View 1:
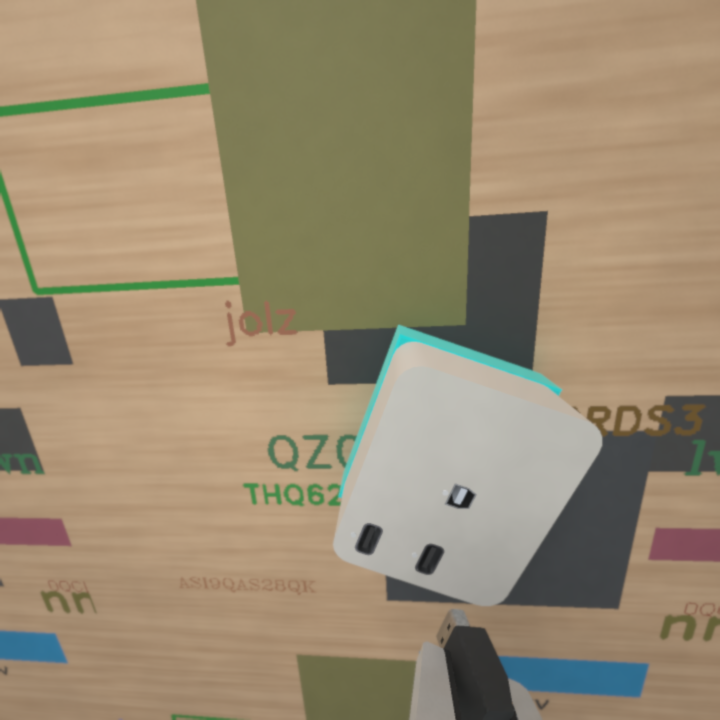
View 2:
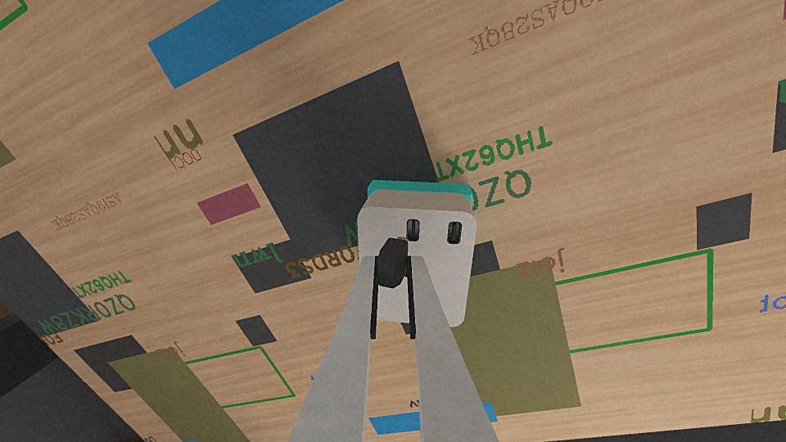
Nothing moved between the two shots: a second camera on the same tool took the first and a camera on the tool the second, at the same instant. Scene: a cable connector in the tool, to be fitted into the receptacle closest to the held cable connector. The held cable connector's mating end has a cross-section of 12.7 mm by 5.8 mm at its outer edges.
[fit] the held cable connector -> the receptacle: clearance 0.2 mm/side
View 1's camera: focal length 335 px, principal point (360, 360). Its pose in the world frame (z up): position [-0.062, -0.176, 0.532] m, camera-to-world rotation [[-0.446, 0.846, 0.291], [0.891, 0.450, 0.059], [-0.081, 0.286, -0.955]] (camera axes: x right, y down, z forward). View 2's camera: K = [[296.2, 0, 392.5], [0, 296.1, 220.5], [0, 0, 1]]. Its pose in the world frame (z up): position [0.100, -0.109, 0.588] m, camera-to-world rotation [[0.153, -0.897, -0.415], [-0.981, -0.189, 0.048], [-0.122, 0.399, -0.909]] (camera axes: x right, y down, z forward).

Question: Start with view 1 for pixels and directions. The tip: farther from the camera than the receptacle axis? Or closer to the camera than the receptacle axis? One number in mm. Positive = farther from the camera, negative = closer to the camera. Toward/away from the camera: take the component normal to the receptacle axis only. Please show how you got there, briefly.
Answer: View 1: tip at (449, 623), receptacle at (429, 559)
View 2: tip at (402, 247), receptacle at (412, 230)
Let g be the gap along the axis, d the offset away from view 1's camera, and s the offset to the right in view 1
s ≈ 3.5 mm
In view 1 it looks 17.3 mm out along the axis: 0.74 g + 0.68 d - 0.01 s = 17.3
In view 2 it looks 9.4 mm out along the axis: 0.43 g - 0.75 d + 0.5 s = 9.4
Solving: g = 21.5 mm, d = 2.1 mm
So: +2.1
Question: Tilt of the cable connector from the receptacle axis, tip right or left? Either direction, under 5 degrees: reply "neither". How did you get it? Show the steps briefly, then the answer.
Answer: Tip at (449, 623)
20 mm back along its center line: (480, 705)
If it were straight, that would be at (463, 705)
The difference has a component of 17.2 px right
At about 4.04 px/mm, that's 17.2 / 4.04 = 4.3 mm
Its rear end leans asin(4.3 / 20) = 12° that way, so its tip points left
So: Left
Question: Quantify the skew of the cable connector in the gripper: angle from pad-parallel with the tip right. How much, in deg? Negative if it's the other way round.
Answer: -19
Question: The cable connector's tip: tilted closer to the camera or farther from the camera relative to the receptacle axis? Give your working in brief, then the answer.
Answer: If it were straight, the cable connector would be seen about 55° from end-on
It's seen about 59° from end-on
Its rear end leans 59 - 55 = 4° farther from the camera, so its tip points closer to the camera
So: Closer
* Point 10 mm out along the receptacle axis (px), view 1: (432, 584)
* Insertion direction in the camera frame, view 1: [0.08, -0.29, 0.95]
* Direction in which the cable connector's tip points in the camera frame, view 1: [-0.14, -0.29, 0.95]
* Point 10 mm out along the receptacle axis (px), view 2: (411, 238)
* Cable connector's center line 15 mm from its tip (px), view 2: (392, 263)
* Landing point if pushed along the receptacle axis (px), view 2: (405, 229)
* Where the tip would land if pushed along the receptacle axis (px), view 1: (439, 563)
